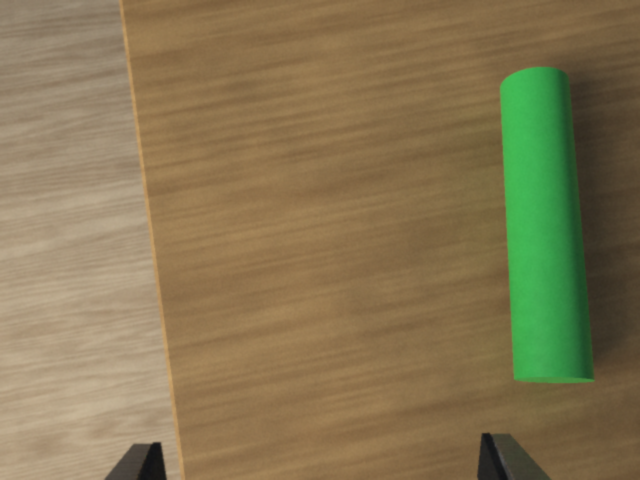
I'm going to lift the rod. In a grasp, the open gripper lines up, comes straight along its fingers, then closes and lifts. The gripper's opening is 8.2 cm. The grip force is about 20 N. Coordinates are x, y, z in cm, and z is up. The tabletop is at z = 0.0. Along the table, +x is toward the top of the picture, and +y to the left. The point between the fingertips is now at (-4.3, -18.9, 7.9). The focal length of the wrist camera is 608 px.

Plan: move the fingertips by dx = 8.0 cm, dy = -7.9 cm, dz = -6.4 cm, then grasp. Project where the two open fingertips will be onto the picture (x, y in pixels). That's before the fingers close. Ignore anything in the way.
(416, 240) and (621, 235)

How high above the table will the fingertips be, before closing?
1.5 cm

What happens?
It's held firmly, and lifts cleanly.
